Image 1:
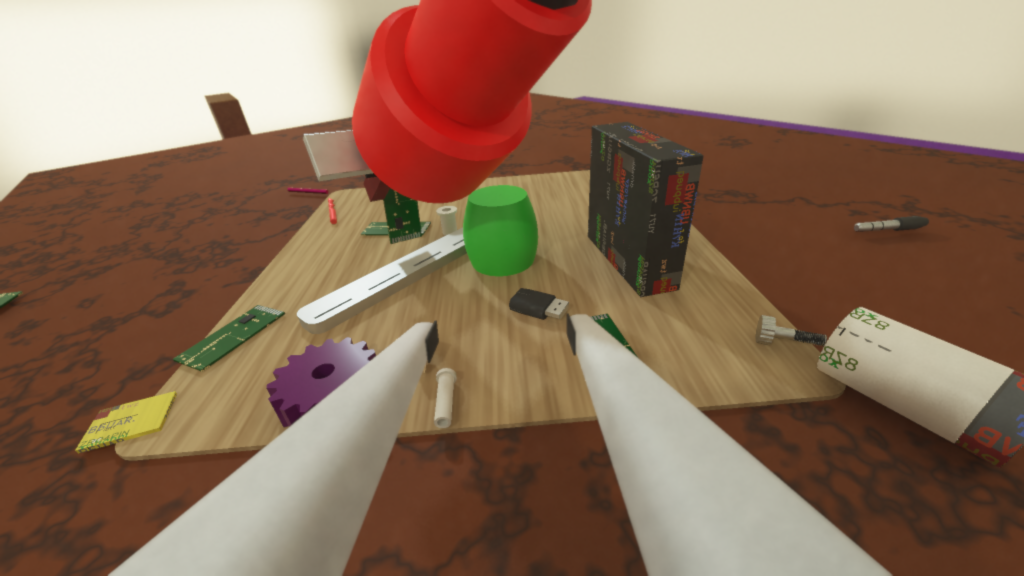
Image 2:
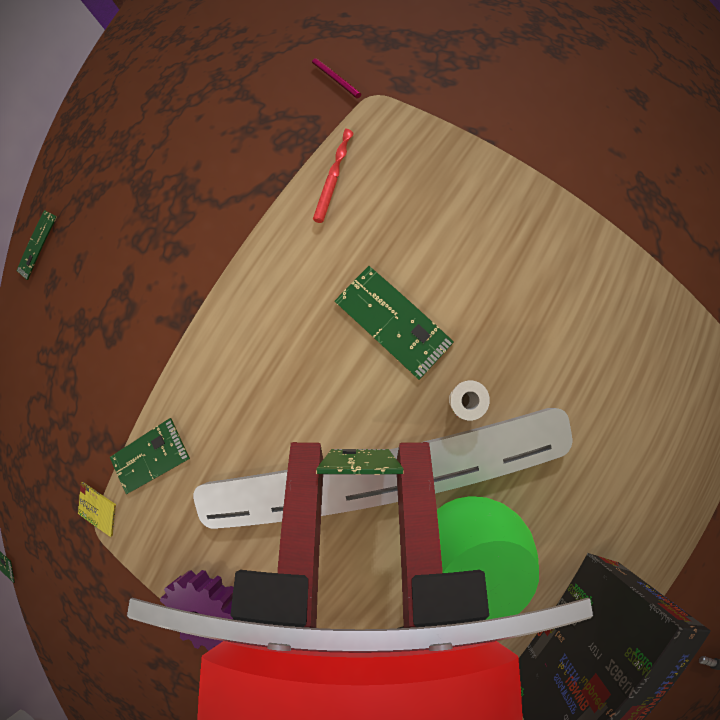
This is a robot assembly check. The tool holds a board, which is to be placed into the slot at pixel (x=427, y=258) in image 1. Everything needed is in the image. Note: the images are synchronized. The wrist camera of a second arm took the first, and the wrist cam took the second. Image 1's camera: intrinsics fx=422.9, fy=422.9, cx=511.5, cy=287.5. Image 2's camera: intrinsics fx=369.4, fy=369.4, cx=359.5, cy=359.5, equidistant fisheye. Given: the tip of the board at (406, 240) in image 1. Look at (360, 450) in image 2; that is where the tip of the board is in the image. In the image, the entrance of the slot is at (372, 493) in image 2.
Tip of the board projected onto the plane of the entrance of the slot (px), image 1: (408, 250)
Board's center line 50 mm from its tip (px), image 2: (360, 469)
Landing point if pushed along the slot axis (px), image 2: (361, 447)
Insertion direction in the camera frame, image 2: [0.09, 0.09, 0.99]
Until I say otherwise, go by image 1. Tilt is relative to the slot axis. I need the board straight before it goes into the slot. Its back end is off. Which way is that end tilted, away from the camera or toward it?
Away from the camera.
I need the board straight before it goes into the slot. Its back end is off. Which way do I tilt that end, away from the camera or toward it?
Toward the camera.
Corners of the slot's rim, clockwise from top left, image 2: (345, 496), (399, 485), (400, 490), (346, 500)
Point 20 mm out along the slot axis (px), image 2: (369, 506)
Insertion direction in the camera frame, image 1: [0.06, 0.84, 0.54]
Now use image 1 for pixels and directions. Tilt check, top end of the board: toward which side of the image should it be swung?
Left
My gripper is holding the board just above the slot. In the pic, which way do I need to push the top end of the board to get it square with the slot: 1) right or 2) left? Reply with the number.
2
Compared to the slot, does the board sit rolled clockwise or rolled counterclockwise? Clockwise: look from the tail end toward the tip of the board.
Clockwise
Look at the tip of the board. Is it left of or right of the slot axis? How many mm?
Left, 12.1 mm
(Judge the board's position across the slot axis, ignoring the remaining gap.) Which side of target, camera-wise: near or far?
Far.
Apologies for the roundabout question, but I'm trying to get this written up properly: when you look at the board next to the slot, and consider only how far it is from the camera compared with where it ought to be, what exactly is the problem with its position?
It's too far from the camera
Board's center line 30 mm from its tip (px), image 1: (400, 199)
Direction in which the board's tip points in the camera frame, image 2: [0.00, 0.14, 0.99]
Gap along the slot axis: 8.7 mm
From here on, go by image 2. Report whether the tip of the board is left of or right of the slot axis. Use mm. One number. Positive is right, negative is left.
-4.9
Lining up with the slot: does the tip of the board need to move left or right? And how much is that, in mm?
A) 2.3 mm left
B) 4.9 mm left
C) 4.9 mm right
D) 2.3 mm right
C
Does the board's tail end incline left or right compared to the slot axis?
Right
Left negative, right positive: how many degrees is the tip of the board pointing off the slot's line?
-5°
